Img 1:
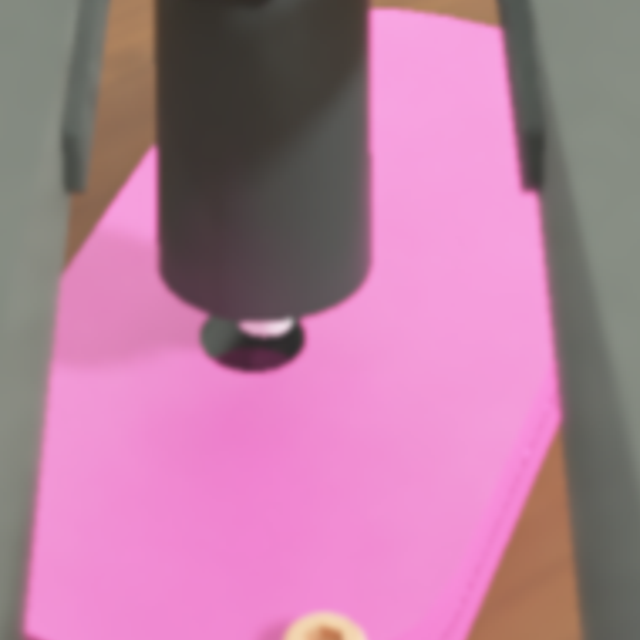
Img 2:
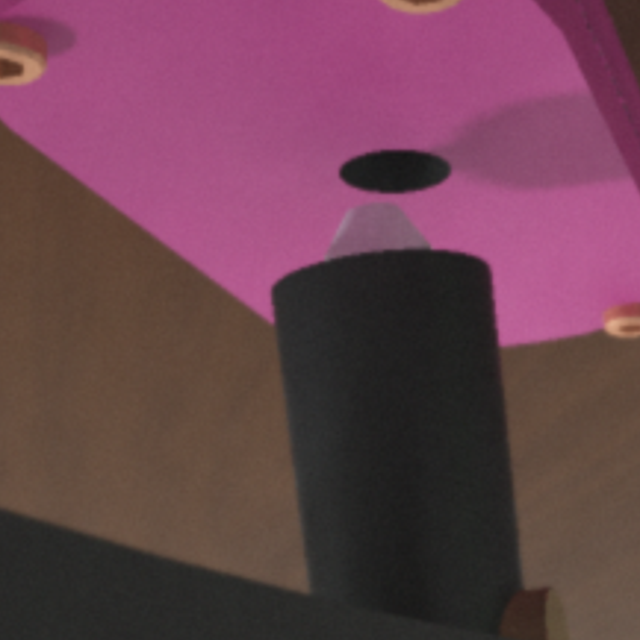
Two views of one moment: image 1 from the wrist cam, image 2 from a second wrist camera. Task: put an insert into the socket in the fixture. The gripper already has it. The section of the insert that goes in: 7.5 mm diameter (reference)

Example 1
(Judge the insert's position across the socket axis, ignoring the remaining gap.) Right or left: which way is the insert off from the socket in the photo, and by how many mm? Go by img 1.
Right, 0.9 mm
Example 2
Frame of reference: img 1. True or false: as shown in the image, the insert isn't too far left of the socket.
True
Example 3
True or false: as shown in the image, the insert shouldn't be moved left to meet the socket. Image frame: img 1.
False
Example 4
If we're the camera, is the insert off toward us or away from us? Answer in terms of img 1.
toward us
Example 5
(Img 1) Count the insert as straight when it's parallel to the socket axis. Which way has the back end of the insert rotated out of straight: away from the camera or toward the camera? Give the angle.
Away from the camera, 5.1°
